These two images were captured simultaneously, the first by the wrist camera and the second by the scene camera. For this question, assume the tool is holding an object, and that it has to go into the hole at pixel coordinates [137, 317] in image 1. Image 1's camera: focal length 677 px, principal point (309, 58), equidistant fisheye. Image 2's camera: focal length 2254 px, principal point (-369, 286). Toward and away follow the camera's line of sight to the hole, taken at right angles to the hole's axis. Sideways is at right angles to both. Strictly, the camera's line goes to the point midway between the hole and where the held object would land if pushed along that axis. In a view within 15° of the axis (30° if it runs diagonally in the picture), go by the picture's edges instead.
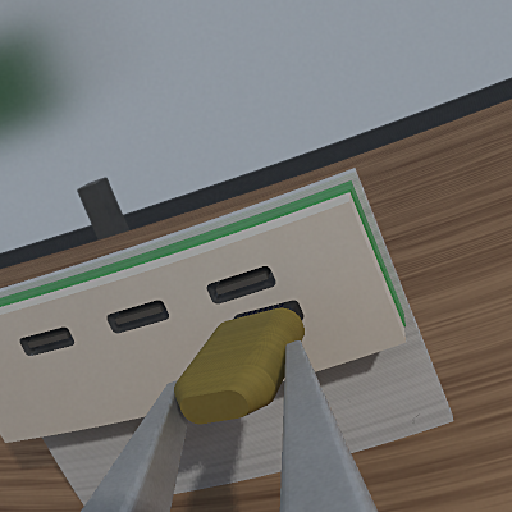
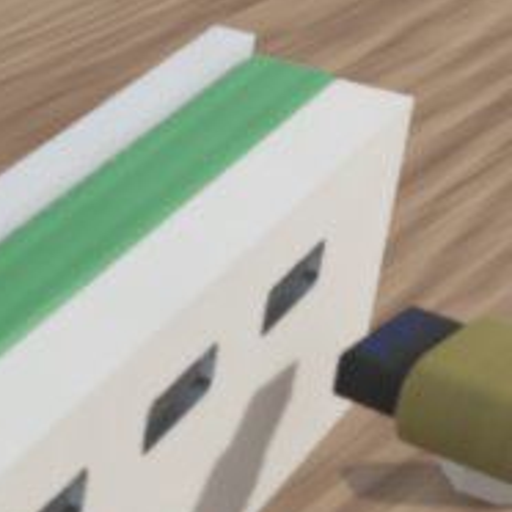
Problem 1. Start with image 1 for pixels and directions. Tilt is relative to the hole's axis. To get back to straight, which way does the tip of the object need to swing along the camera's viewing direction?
Away from the camera
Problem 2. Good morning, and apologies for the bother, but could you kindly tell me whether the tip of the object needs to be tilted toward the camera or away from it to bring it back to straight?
Away
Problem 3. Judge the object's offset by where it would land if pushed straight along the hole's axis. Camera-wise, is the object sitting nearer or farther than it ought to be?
nearer
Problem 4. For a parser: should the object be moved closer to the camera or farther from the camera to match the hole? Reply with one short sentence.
It should be moved farther from the camera.
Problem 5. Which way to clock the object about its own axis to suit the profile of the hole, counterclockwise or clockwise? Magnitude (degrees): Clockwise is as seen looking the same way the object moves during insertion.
0.0°
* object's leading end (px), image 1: (269, 316)
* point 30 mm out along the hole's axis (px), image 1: (99, 367)
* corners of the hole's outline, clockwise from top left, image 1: (104, 315), (161, 298), (171, 318), (114, 334)
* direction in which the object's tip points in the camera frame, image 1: [0.21, -0.10, 0.97]
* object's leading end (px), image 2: (372, 348)
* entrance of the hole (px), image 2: (180, 397)
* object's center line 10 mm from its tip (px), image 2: (455, 379)
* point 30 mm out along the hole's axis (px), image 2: (477, 494)
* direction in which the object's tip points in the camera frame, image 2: [-0.72, -0.33, 0.61]
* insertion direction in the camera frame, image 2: [-0.81, -0.28, 0.51]
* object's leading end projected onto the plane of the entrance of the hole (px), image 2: (301, 327)
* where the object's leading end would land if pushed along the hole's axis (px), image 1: (273, 303)
